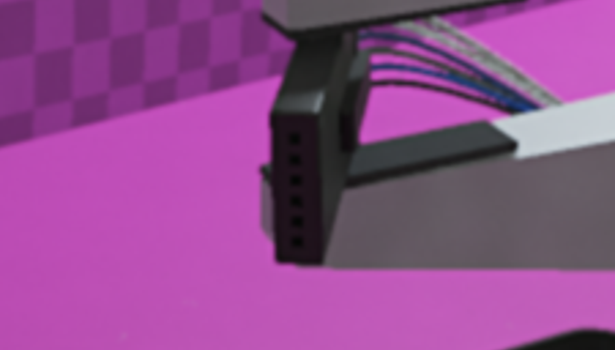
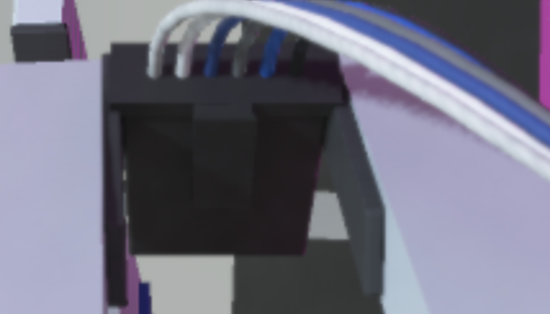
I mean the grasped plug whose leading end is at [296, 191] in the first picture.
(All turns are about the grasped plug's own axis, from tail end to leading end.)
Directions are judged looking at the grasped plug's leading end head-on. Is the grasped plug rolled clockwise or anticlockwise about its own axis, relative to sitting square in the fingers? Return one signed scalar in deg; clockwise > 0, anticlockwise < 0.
-3
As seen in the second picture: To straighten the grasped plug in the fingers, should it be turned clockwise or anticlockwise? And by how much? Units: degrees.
3 deg anticlockwise
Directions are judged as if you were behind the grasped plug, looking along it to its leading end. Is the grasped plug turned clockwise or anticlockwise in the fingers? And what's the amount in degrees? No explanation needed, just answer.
3 deg clockwise
